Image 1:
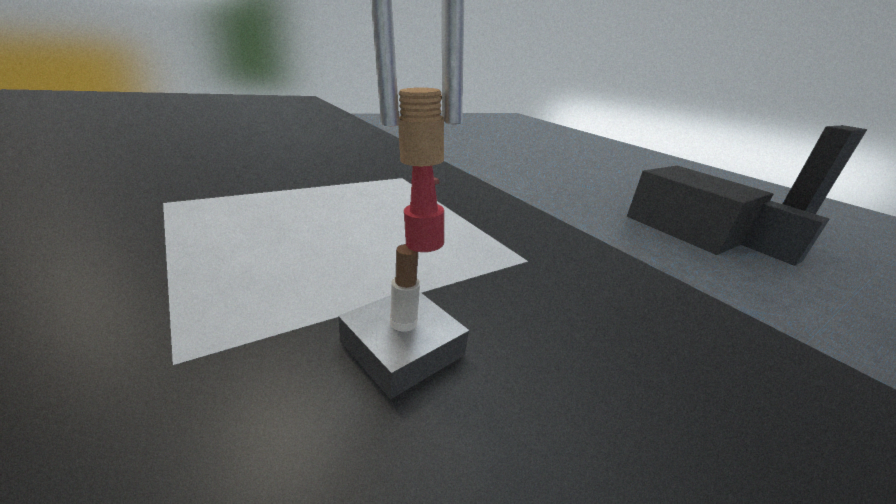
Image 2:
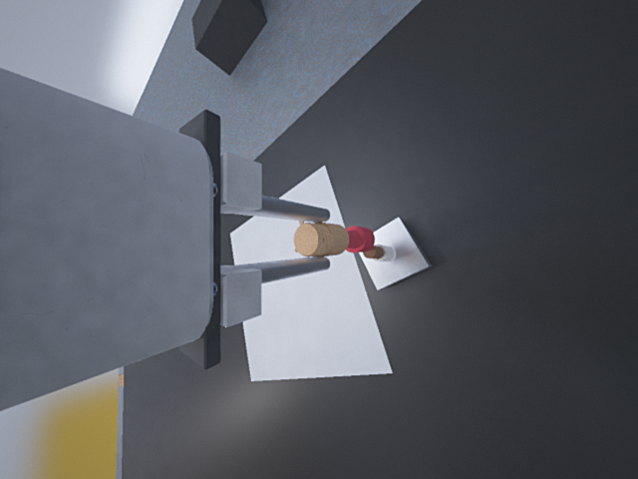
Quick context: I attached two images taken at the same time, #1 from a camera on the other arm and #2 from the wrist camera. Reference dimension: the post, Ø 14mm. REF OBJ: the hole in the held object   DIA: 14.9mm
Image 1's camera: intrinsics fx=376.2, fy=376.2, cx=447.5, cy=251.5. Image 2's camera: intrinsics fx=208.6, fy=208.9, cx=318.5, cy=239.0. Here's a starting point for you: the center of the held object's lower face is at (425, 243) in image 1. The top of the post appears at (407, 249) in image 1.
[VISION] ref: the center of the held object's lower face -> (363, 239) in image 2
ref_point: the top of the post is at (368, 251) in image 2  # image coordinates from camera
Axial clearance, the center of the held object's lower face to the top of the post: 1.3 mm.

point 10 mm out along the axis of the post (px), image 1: (408, 234)
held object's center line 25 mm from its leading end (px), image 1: (423, 206)
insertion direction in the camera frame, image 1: [-0.10, 0.87, 0.48]
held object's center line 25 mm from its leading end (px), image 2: (351, 239)
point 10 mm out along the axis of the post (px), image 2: (364, 251)
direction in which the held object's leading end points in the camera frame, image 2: [0.59, 0.00, 0.81]
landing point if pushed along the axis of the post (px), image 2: (364, 239)
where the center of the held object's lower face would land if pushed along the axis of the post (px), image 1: (424, 244)
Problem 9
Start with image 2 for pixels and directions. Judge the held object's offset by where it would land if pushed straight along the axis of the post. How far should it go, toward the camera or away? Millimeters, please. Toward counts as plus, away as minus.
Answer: +7.4 mm
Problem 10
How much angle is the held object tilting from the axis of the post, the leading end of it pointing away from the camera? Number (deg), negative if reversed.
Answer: 0.9
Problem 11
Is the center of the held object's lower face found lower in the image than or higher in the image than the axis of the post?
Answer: higher
